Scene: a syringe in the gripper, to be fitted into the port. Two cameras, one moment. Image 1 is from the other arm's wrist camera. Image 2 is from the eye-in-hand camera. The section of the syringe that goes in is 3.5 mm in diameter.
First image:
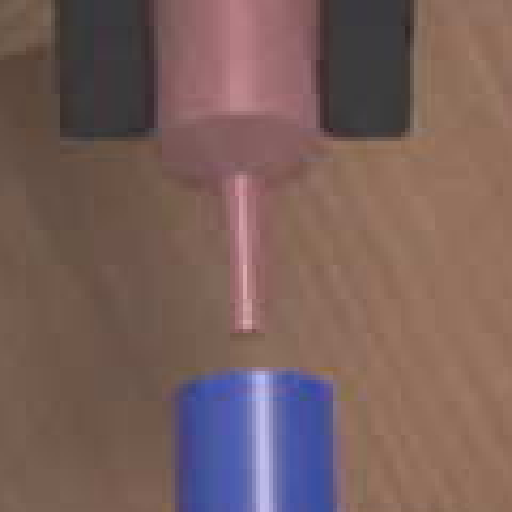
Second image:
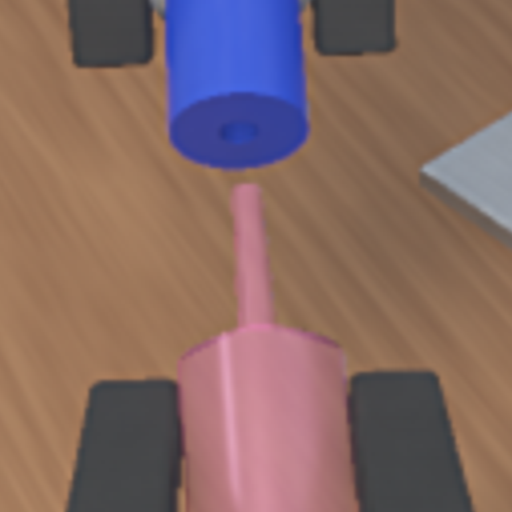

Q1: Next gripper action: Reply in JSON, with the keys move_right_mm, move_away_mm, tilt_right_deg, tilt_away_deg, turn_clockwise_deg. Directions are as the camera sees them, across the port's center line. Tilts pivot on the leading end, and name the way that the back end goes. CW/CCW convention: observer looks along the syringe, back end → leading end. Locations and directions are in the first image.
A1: {"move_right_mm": 0.4, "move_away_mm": -1.5, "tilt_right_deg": 1, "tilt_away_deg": -4, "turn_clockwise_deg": 0}
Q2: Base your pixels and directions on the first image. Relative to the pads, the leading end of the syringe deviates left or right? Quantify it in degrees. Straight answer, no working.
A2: right, 3 degrees
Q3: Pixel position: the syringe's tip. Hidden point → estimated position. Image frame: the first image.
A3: (246, 335)
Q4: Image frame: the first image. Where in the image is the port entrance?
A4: (253, 394)
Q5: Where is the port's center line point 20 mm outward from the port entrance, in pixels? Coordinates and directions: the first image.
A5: (248, 175)
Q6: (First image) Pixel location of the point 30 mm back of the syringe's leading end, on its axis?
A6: (232, 34)
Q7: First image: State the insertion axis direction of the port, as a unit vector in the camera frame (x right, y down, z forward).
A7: [0.03, 0.96, -0.29]
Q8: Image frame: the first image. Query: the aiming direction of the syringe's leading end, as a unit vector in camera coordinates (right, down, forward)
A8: [0.05, 0.93, -0.35]
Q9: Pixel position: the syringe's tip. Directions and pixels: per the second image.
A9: (246, 191)
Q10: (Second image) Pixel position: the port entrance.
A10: (239, 132)
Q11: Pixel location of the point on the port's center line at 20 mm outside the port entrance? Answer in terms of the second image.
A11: (249, 317)
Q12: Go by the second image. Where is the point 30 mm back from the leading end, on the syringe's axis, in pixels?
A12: (271, 492)
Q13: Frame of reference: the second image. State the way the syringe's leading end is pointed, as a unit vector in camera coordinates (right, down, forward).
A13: [-0.08, -0.90, 0.42]
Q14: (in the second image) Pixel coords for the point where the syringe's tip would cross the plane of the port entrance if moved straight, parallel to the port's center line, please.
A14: (243, 140)
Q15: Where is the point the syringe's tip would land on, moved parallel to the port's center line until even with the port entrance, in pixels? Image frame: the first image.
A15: (248, 399)
